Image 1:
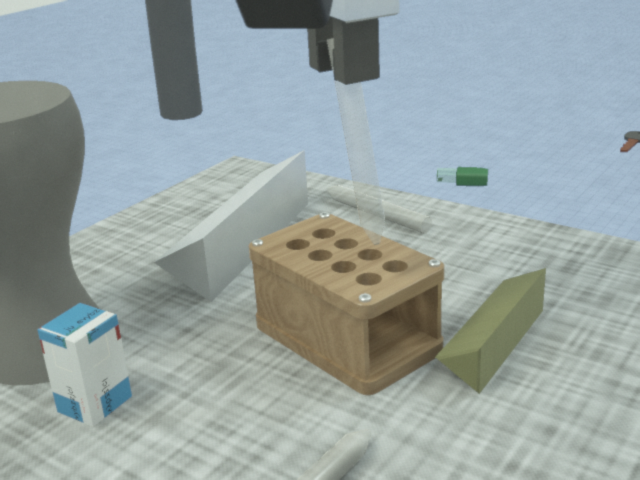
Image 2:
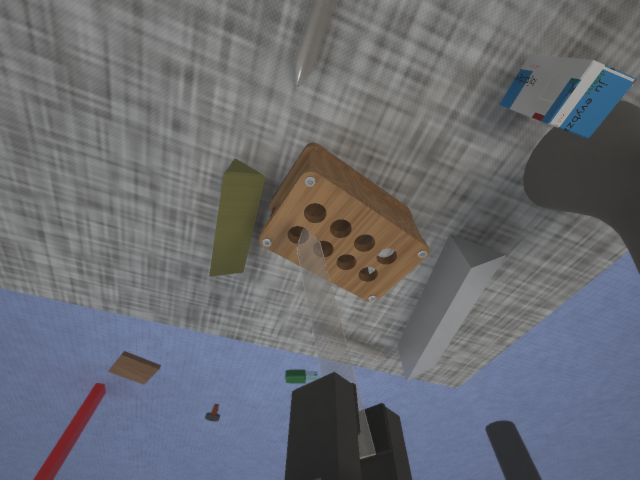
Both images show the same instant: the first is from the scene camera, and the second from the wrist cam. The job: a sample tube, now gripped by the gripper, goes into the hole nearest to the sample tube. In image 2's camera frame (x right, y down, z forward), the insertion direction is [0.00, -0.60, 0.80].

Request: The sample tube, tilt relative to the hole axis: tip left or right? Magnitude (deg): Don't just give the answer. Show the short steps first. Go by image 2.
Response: Tip at [305, 230]
50 mm back along its center line: [324, 317]
If it were straight, that would be at [298, 301]
The difference has a component of 27.5 px right
At about 2.53 px/mm, that's 27.5 / 2.53 = 10.9 mm
Its back end leans asin(10.9 / 50) = 13° that way, so its tip points left
=> Left, 13°
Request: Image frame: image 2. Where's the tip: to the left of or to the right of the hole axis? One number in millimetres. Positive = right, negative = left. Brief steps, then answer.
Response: Tip at [305, 230], hole at [315, 213]
Gap along the axis ≈ 20.5 mm
Pushed straight in, it lands at [306, 211]
Its miss has a component of 8.6 px left
Scale that way ≈ 1.74 px/mm
Offset = 8.6 / 1.74 = 4.9 mm
=> -4.9
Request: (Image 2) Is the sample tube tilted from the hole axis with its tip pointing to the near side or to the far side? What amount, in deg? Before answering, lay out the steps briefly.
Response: If it were straight, the sample tube would be seen about 33° from end-on
It's seen about 47° from end-on
Its back end leans 47 - 33 = 14° to the far side, so its tip points to the near side
=> Near side, 14°
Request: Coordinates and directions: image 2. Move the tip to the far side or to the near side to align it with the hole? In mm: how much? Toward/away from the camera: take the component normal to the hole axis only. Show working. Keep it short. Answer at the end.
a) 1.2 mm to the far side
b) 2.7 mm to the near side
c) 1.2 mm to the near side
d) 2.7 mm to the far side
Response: Image 2: tip at [305, 230], hole at [315, 213]
Image 1: tip at [376, 244], hole at [368, 279]
Let g be the gap along the axis, d the offset away from image 2's camera, and s the offset to the right in image 2
s ≈ -5.0 mm
In image 2 it looks 8.9 mm out along the axis: 0.49 g + 0.87 d + 0.03 s = 8.9
In image 1 it looks 16.7 mm out along the axis: 0.87 g + 0.46 d + 0.14 s = 16.7
Solving: g = 20.6 mm, d = -1.2 mm
=> a
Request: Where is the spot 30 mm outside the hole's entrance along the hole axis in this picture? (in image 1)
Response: [366, 224]
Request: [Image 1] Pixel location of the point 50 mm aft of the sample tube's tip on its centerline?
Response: [358, 141]
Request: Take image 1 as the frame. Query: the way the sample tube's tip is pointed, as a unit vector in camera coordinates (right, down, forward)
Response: [0.18, 0.97, 0.17]
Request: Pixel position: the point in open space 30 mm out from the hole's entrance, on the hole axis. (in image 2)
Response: [314, 243]
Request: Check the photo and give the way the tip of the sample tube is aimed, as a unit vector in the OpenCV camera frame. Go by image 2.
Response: [-0.20, -0.76, 0.62]
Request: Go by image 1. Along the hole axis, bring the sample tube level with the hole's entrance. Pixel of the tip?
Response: [377, 281]
